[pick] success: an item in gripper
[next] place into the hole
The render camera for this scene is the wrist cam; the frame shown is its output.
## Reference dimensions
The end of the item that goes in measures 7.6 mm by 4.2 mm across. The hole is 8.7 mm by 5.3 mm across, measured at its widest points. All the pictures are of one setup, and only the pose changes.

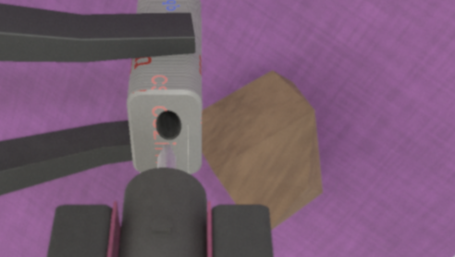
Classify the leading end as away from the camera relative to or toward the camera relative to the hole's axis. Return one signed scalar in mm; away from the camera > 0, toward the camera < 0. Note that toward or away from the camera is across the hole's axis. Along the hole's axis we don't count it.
0.0
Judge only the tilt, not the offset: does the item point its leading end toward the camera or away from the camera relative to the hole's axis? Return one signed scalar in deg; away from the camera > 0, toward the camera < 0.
0.0
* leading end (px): (167, 150)
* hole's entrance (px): (168, 125)
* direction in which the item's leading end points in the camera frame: [0.00, -0.75, 0.66]

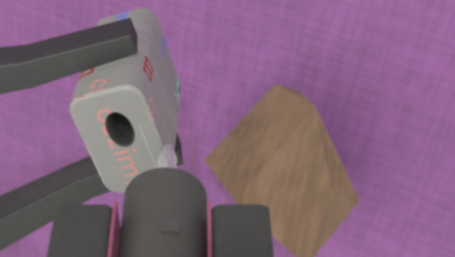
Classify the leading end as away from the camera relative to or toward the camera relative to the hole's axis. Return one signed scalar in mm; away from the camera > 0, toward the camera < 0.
3.0
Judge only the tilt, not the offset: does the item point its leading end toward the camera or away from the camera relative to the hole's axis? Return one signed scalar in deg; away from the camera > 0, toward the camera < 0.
-9.3
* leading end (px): (167, 150)
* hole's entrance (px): (120, 129)
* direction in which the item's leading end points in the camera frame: [0.00, -0.75, 0.66]

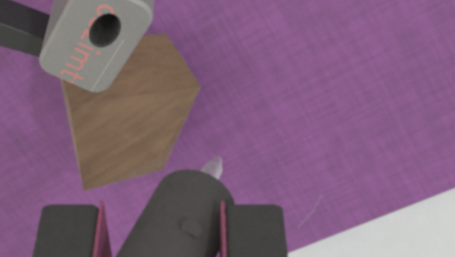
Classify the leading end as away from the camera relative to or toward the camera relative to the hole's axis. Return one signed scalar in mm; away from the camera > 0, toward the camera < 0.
23.0
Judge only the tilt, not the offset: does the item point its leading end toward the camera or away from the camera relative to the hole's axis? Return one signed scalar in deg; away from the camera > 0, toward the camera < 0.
4.7
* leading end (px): (216, 162)
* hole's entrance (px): (104, 30)
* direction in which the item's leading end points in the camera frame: [0.33, -0.64, 0.70]

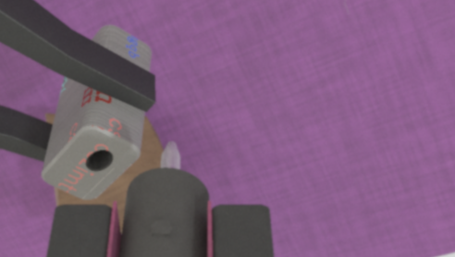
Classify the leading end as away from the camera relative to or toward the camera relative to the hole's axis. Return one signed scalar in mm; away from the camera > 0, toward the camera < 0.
-21.6
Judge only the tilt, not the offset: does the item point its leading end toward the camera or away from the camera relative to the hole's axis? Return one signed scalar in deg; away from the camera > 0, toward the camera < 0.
0.0
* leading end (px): (171, 147)
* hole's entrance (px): (99, 160)
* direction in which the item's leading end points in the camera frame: [0.03, -0.77, 0.63]

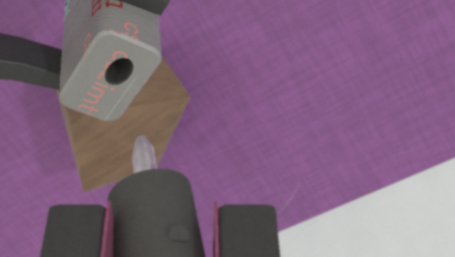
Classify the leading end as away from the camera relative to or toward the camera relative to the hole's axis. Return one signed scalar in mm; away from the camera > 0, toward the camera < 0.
-0.6
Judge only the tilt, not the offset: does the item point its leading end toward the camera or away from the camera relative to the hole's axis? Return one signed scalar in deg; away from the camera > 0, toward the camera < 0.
-4.5
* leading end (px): (140, 140)
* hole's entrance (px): (118, 71)
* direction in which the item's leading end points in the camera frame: [-0.17, -0.83, 0.53]

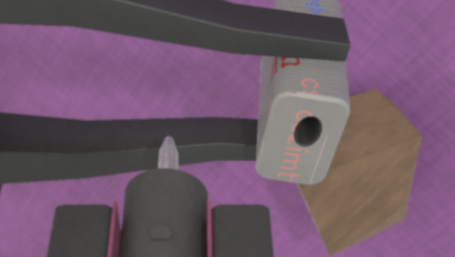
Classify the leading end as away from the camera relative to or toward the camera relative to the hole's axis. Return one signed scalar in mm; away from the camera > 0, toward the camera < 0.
1.2
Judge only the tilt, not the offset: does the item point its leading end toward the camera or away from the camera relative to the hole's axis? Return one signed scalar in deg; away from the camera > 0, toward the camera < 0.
-6.8
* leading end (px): (169, 142)
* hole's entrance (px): (307, 131)
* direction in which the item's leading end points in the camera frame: [0.01, -0.82, 0.57]

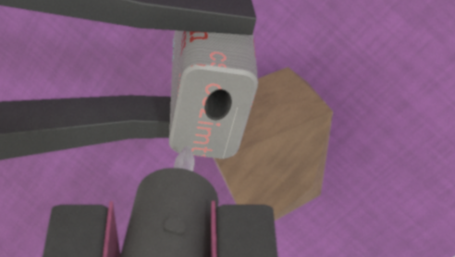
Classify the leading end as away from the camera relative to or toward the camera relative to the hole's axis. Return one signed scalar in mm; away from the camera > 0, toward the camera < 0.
6.5
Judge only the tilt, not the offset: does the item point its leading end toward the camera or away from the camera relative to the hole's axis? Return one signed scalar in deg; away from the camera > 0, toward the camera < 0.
1.1
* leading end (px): (186, 151)
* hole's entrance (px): (218, 105)
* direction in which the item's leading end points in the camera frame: [0.13, -0.73, 0.67]

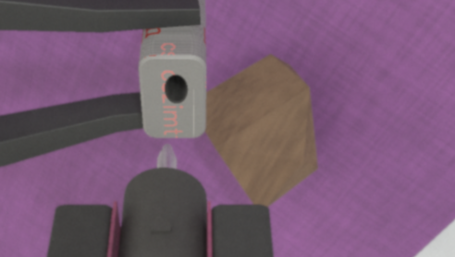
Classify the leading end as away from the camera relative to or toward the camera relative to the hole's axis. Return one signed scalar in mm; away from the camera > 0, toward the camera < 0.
-4.2
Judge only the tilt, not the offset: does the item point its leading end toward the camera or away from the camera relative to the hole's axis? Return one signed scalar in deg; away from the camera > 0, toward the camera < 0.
-1.6
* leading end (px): (167, 150)
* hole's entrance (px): (176, 89)
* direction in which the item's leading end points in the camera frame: [0.00, -0.75, 0.66]
